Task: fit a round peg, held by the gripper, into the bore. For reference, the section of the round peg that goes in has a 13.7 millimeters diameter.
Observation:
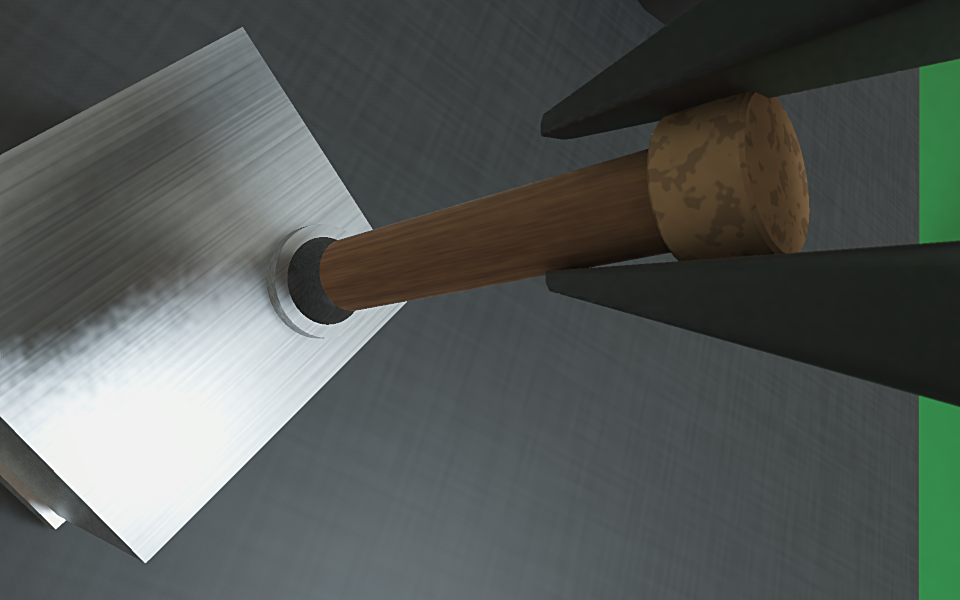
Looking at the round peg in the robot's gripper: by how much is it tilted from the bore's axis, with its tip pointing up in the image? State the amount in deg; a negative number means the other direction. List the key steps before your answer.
Tip at (345, 275)
50 mm back along its center line: (560, 224)
If it were straight, that would be at (544, 242)
The difference has a component of 15.4 px up in the image
At about 7.11 px/mm, that's 15.4 / 7.11 = 2.2 mm
Its back end leans asin(2.2 / 50) = 3° that way, so its tip points down in the image
Answer: -3
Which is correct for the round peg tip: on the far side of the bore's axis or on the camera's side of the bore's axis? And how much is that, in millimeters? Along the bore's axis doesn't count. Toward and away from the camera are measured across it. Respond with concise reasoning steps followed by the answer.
Tip at (345, 275), bore at (327, 280)
Gap along the axis ≈ 8.6 mm
Pushed straight in, it lands at (321, 279)
Its miss has a component of 5.9 px towards the camera
Scale that way ≈ 4.39 px/mm
Offset = 5.9 / 4.39 = 1.3 mm
Answer: Camera's side, 1.3 mm
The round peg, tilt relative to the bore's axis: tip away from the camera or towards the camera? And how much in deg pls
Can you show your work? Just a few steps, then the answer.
If it were straight, the round peg would be seen about 34° from end-on
It's seen about 39° from end-on
Its back end leans 39 - 34 = 5° away from the camera, so its tip points towards the camera
Answer: Towards, 5°
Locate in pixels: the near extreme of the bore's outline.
(288, 287)
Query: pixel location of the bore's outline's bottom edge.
(335, 324)
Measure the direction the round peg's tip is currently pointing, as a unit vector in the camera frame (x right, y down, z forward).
[-0.74, 0.12, 0.66]
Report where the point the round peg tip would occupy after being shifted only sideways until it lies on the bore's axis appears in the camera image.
(351, 276)
